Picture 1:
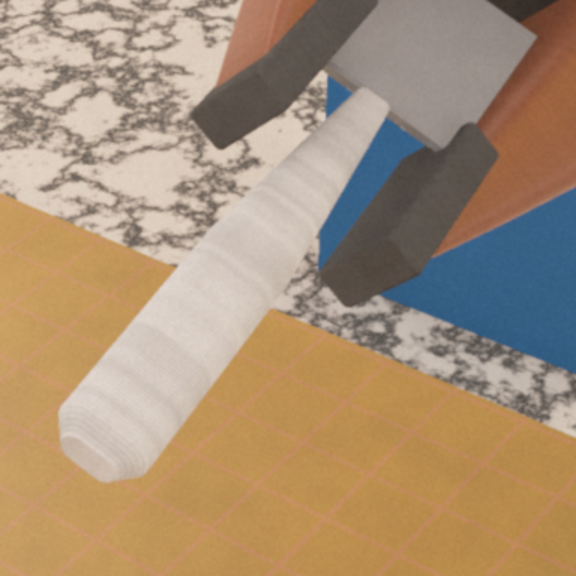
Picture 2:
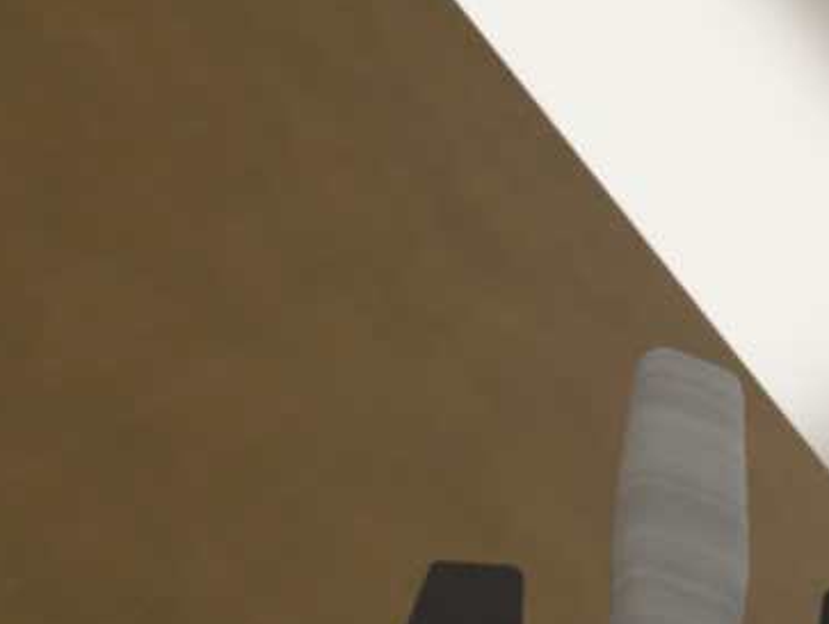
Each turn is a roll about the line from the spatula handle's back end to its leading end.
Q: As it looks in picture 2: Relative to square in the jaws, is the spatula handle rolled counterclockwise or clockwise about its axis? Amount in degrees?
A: 19 degrees clockwise
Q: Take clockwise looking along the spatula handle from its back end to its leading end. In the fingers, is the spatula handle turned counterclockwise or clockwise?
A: Clockwise
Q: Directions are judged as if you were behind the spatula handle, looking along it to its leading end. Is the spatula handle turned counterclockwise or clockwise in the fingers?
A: Clockwise
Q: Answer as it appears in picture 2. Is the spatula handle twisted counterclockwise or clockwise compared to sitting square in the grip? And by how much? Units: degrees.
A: 19 degrees clockwise
